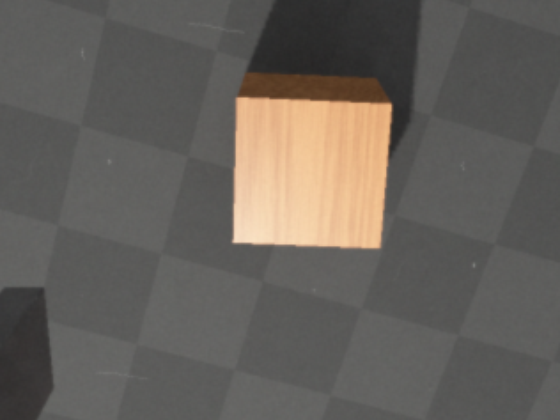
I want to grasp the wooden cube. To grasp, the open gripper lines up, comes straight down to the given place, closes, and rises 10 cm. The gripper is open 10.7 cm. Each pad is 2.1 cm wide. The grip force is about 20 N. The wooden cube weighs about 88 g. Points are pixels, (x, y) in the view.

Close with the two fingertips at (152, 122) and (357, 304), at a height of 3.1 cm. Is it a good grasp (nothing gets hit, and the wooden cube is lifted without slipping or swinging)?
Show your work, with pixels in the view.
Way in: clear.
The fingers overlap it by 2.1 cm from their tips.
They meet a corner or a slope.
That's too steep for friction to hold.
Answer: No.
